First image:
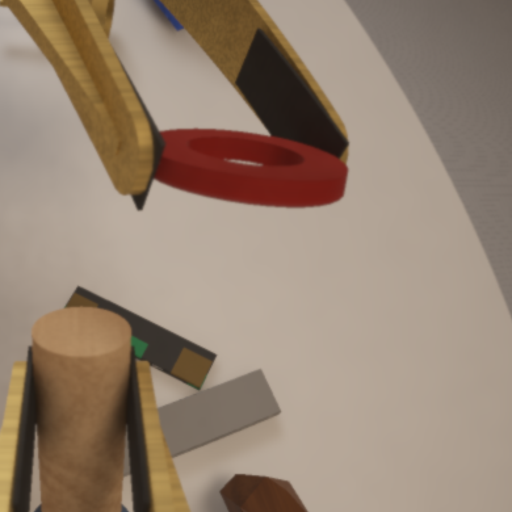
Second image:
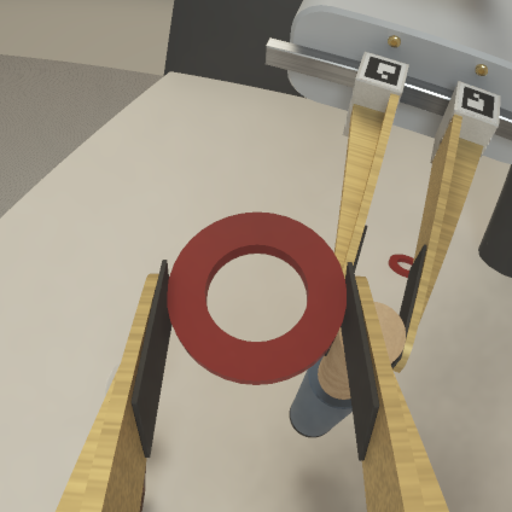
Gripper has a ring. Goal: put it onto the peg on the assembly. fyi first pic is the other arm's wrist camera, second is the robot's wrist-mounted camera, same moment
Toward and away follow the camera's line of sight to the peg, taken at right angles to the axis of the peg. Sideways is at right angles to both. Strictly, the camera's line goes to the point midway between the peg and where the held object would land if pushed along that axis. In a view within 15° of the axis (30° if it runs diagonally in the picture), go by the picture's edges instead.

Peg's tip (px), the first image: (81, 330)
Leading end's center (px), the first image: (242, 174)
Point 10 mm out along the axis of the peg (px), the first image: (81, 280)
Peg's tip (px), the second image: (373, 333)
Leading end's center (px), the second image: (256, 299)
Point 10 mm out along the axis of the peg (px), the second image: (381, 322)
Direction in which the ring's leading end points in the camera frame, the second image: [0.04, 0.36, 0.93]
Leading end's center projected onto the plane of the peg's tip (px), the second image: (256, 333)
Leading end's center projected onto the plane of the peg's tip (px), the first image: (227, 306)
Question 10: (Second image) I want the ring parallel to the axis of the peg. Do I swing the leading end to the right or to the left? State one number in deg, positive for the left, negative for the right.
1
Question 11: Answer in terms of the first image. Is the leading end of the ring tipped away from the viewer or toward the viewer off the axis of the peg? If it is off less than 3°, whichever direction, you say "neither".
neither
